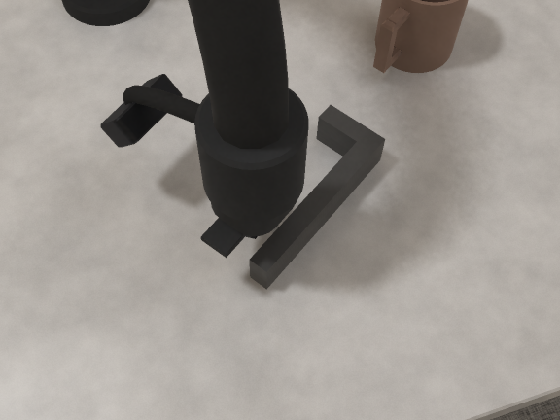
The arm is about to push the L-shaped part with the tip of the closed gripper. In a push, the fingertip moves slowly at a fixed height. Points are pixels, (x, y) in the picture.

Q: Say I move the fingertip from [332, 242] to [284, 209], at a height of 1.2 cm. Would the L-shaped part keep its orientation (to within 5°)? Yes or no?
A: No

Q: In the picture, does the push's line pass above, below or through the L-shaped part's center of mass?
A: Below it

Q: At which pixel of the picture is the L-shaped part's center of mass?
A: [324, 191]

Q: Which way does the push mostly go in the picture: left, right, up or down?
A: left
